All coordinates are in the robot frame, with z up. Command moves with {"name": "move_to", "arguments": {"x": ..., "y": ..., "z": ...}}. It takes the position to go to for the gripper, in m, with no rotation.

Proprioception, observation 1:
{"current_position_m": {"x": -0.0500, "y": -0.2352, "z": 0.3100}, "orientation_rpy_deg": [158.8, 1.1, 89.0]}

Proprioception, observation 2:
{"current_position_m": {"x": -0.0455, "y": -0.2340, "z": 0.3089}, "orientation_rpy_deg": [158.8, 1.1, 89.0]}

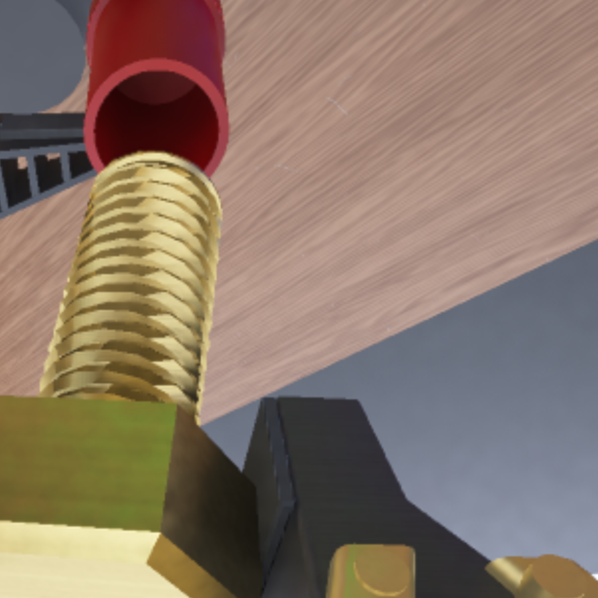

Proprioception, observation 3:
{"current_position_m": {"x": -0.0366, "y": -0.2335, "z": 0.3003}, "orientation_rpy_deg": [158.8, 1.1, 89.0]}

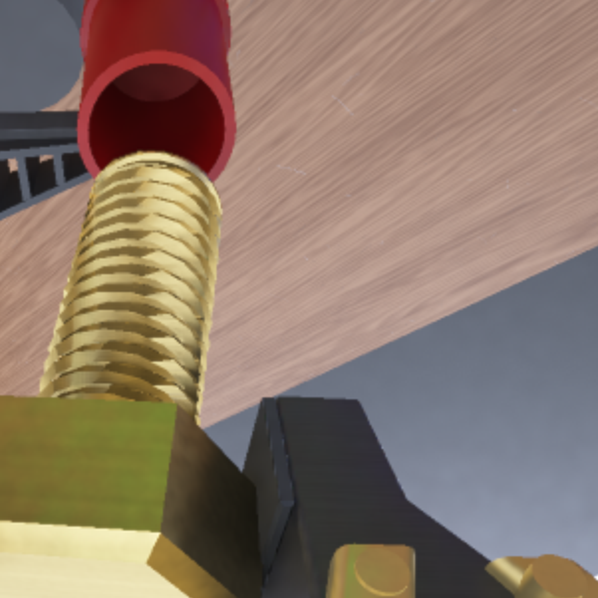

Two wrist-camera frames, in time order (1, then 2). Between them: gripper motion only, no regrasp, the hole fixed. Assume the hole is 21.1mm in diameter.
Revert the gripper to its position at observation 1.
{"name": "move_to", "arguments": {"x": -0.0500, "y": -0.2352, "z": 0.3100}}
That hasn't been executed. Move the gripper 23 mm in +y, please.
{"name": "move_to", "arguments": {"x": -0.0366, "y": -0.2105, "z": 0.3003}}
